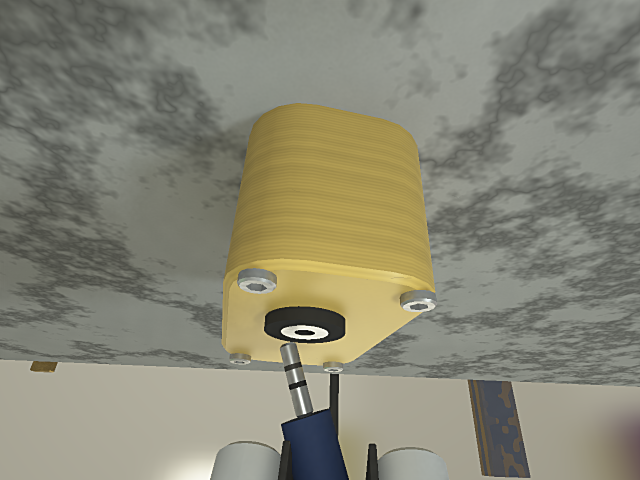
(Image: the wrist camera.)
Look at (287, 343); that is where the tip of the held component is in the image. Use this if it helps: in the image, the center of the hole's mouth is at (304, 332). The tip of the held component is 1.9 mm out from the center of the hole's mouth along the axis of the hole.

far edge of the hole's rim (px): (304, 335)
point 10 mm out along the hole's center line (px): (301, 384)
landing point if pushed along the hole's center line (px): (288, 334)
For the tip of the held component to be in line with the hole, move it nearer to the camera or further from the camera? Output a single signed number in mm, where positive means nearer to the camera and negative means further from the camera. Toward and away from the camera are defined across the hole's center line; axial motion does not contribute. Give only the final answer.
2.0
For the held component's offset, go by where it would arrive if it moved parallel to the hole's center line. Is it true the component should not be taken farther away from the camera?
Yes
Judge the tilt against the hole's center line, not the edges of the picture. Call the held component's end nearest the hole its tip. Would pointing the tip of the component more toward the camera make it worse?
Yes
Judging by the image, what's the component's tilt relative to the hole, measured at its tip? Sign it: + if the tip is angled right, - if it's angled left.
-19°
